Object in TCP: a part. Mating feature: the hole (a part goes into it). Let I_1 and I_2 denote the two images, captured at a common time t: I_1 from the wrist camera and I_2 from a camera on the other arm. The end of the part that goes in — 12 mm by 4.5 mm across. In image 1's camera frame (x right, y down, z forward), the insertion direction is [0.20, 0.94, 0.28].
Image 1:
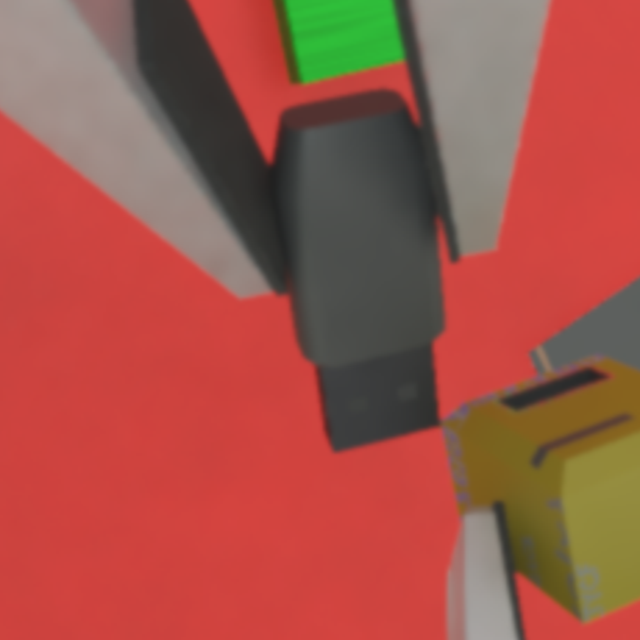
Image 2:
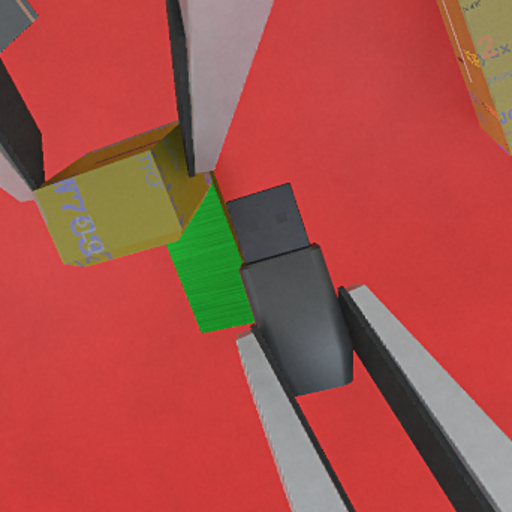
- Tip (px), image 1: [382, 430]
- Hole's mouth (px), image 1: [553, 388]
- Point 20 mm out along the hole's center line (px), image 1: [524, 214]
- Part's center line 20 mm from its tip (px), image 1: [362, 267]
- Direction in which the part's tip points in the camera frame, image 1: [0.11, 0.85, 0.51]
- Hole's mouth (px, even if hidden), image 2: [156, 220]
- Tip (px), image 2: [257, 191]
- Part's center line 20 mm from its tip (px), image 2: [291, 296]
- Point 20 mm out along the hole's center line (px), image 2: [193, 311]
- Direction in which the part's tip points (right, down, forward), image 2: [-0.30, -0.95, 0.06]
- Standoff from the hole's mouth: 1.1 mm
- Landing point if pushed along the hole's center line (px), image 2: [255, 186]
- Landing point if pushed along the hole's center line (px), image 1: [384, 439]
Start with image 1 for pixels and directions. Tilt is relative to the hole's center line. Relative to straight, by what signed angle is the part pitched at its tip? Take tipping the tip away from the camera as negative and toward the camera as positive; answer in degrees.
-14°
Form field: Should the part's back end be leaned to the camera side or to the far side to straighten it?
The back end should be leaned 14° to the far side.
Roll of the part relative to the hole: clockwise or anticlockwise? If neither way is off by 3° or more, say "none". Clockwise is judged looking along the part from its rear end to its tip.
Clockwise
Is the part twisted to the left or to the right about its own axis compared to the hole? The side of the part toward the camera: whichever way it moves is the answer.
Left
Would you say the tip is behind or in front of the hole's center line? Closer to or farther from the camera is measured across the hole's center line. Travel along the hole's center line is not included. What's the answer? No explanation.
In front
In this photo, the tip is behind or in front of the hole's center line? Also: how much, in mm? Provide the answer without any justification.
5.5 mm in front
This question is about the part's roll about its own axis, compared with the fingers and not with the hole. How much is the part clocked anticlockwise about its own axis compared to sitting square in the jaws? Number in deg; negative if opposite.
14
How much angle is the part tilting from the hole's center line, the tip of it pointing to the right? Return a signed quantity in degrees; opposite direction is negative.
-5
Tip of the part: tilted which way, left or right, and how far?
5° to the left
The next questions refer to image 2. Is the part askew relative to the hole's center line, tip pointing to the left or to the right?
Right
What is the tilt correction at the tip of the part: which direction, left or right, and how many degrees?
Left, 4°
